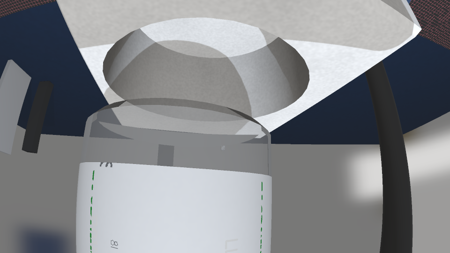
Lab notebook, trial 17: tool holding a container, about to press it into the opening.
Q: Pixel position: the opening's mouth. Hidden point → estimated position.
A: (205, 89)

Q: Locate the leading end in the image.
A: (178, 130)

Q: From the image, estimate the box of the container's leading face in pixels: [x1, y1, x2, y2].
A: [97, 98, 261, 147]

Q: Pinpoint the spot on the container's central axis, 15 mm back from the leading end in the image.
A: (174, 194)

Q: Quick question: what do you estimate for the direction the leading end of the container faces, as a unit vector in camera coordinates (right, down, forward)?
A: [0.02, -0.96, 0.28]

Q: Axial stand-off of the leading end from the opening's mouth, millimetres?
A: 8 mm

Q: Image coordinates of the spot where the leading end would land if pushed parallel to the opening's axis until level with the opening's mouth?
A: (181, 100)

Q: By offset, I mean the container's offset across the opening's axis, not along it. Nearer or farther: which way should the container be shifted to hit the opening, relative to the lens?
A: Nearer

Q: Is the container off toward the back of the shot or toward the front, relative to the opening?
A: Toward the back

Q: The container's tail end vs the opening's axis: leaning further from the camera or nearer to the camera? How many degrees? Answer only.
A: 1° further

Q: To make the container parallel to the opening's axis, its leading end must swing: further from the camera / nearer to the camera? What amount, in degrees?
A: 1° further
